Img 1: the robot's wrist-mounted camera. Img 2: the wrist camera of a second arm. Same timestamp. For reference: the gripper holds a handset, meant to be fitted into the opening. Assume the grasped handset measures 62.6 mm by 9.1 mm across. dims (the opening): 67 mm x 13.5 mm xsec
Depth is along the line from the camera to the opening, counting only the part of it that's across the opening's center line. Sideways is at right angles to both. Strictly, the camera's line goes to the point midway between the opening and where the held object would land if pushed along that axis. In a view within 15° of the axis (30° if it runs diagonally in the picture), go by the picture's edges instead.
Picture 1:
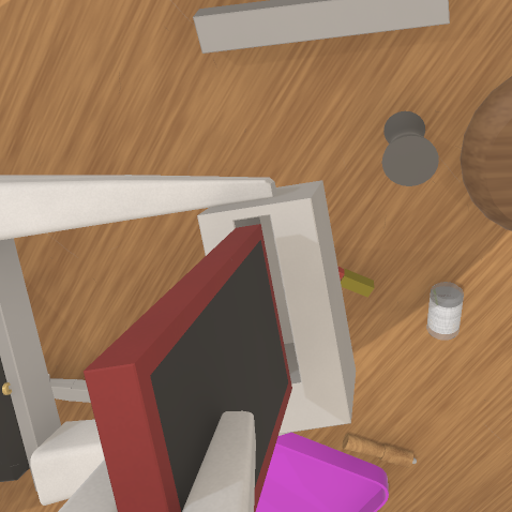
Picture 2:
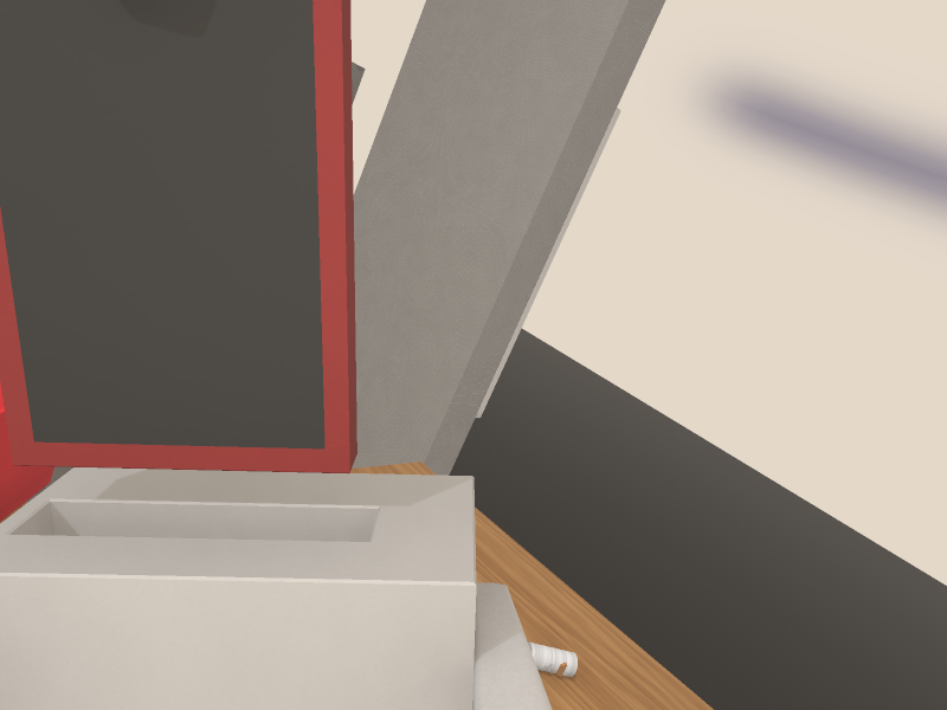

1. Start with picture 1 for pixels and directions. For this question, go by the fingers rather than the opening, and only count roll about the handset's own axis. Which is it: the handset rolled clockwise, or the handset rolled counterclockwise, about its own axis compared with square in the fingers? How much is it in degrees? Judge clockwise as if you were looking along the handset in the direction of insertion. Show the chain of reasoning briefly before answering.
Across its tip, its midline runs from (252, 311) to (277, 307)
Square in the fingers, that would run from (252, 309) to (277, 309)
So it's rolled about 8° counterclockwise
Answer: Counterclockwise, 8°
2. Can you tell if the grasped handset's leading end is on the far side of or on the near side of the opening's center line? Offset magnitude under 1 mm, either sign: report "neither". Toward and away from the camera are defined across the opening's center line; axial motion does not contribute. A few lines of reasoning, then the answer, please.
Picture 1: tip at (264, 309), opening at (268, 303)
Picture 2: tip at (191, 460), opening at (202, 519)
Let g be the gap along the axis, d the offset away from picture 1's camera, and s the offset to the right in picture 1
s ≈ -0.1 mm
In picture 1 it looks 2.3 mm out along the axis: 0.37 g + 0.93 d = 2.3
In picture 2 it looks 11.4 mm out along the axis: 0.89 g - 0.39 d + 0.23 s = 11.4
Solving: g = 11.9 mm, d = -2.2 mm
Answer: Near side
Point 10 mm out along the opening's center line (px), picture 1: (263, 312)
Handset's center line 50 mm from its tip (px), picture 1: (232, 369)
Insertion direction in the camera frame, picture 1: [-0.01, -0.15, 0.99]
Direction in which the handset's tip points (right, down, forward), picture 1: [-0.01, -0.16, 0.99]
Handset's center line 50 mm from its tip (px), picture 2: (169, 195)
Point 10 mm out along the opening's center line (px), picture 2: (198, 472)
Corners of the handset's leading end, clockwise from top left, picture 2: (13, 466), (41, 447), (357, 455), (350, 474)
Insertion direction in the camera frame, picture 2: [-0.03, 0.96, 0.26]
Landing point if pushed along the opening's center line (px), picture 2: (196, 516)
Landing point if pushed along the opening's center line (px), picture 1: (270, 298)
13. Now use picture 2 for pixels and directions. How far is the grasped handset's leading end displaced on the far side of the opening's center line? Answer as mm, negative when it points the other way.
1.8
